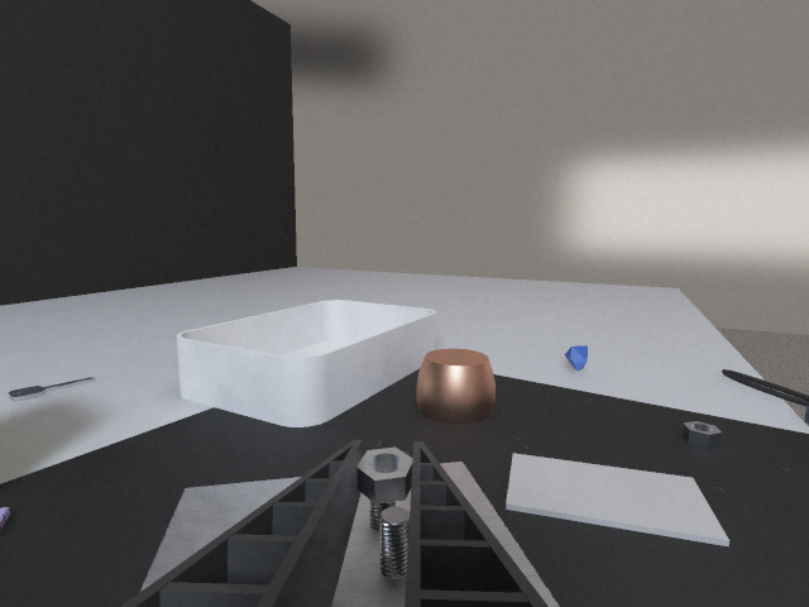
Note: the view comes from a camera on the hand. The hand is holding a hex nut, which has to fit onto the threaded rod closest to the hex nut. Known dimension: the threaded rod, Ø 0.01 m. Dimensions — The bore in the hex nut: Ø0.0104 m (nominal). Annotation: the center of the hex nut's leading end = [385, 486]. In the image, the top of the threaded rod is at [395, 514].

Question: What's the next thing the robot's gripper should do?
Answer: Swing the hex nut's back end 7° farther from the camera, pivoting on its leading end. Shift the hex nut 3.1 mm right and 1.6 mm farther from the camera. Then guide it straight on.
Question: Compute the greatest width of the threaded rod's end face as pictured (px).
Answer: 29
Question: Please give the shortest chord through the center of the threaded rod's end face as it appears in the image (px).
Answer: 18
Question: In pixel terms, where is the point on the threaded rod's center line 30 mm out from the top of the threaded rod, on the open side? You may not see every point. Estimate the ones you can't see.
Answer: [395, 427]
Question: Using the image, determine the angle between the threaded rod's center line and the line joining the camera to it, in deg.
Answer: 57
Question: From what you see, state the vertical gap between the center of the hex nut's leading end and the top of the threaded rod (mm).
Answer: 11.1
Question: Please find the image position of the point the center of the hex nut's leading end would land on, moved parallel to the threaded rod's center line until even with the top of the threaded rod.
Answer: [385, 517]
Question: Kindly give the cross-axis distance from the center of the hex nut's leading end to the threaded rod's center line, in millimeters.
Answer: 3.5
